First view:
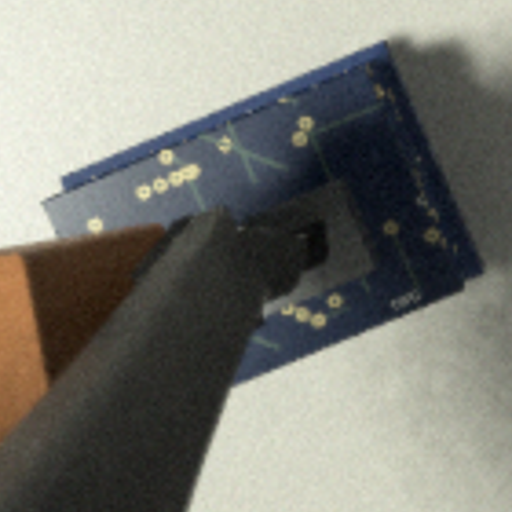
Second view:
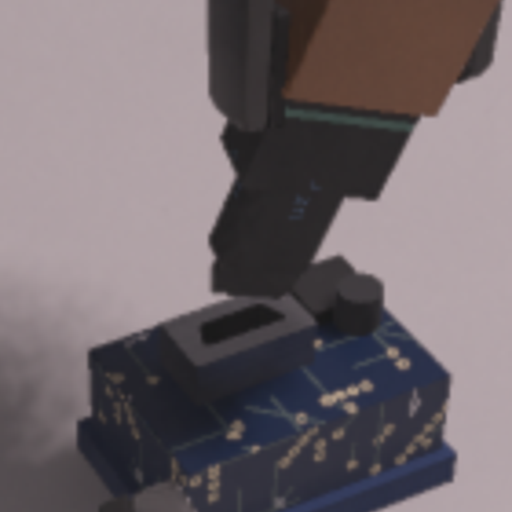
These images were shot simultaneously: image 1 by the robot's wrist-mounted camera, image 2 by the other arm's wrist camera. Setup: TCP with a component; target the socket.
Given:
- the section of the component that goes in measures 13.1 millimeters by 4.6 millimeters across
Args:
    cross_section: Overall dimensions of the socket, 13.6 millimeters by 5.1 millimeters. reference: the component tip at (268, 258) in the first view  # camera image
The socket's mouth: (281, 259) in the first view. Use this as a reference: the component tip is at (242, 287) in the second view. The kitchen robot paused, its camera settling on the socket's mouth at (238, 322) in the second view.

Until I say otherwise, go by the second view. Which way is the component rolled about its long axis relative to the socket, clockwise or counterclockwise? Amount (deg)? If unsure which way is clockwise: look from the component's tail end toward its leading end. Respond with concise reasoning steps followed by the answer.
Across its leading end, its midline runs from (208, 285) to (276, 290)
Matched to the socket, that would run from (211, 290) to (273, 285)
So it's rolled about 12° clockwise
Final answer: 12° clockwise

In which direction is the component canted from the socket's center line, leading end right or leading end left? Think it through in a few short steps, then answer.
Leading end at (242, 287)
30 mm back along its center line: (326, 111)
If it were straight, that would be at (248, 100)
The difference has a component of 78.2 px right
At about 7.8 px/mm, that's 78.2 / 7.8 = 10.0 mm
Its tail end leans asin(10.0 / 30) = 19° that way, so its leading end points left
Final answer: left
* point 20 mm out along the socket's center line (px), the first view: (252, 295)
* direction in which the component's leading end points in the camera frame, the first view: [0.30, -0.10, 0.95]
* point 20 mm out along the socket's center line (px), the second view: (241, 207)
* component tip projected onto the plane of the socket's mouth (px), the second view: (241, 329)
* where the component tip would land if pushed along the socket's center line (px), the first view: (278, 246)
